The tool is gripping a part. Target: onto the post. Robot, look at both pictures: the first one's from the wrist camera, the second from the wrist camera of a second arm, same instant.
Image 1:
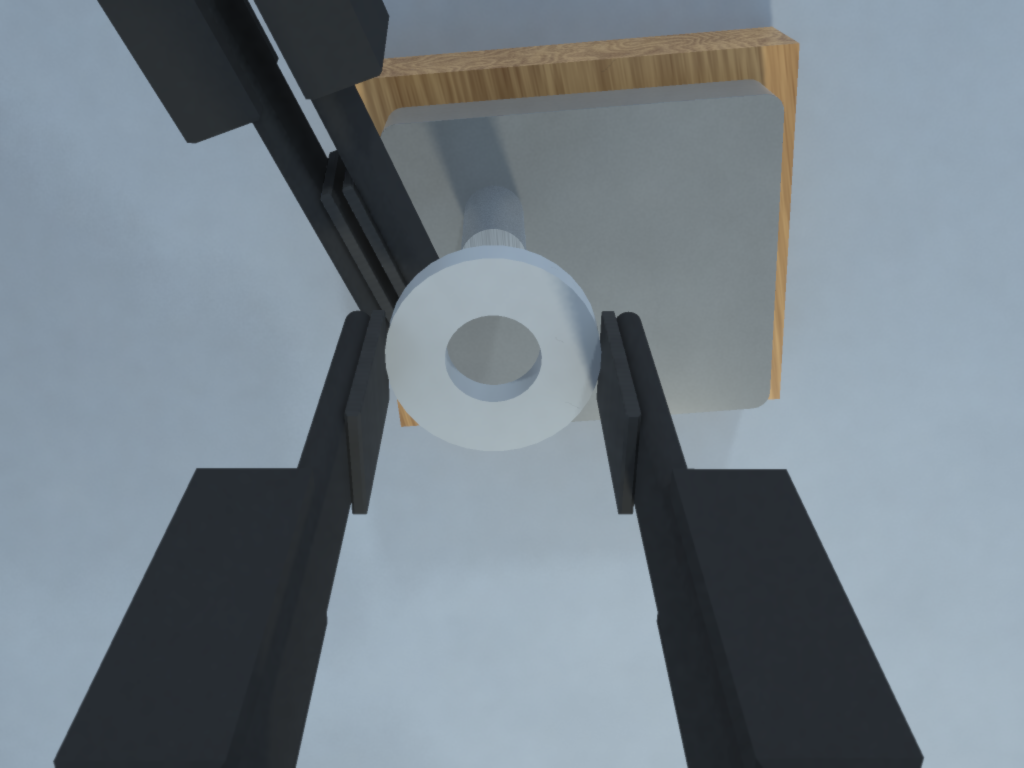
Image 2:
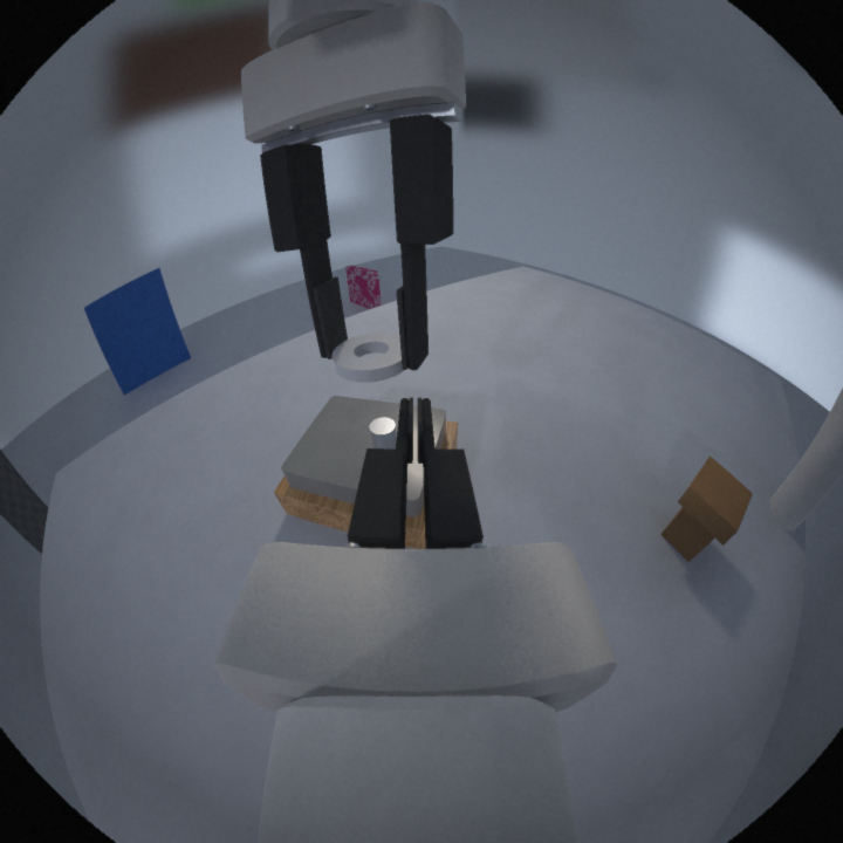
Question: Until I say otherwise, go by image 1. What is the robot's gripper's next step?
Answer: It's lined up and straight, so slide it straight on.
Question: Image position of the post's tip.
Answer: (493, 260)
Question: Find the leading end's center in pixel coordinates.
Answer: (493, 343)
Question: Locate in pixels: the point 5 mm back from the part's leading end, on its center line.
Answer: (493, 355)
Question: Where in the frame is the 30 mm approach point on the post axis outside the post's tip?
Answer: (493, 313)
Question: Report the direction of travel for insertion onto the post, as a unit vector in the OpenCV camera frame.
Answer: [-0.02, -0.47, 0.88]
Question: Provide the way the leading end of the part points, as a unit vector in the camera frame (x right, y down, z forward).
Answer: [-0.01, -0.48, 0.88]
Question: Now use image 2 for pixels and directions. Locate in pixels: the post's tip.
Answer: (382, 425)
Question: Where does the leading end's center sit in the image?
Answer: (372, 361)
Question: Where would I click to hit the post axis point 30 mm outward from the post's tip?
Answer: (376, 384)
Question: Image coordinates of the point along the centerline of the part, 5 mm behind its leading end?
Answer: (371, 352)
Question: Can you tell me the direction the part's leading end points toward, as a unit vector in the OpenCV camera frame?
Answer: [0.03, 0.76, 0.65]
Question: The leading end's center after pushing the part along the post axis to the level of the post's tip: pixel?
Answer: (382, 425)
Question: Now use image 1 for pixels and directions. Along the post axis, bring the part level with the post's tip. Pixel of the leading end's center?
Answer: (493, 260)
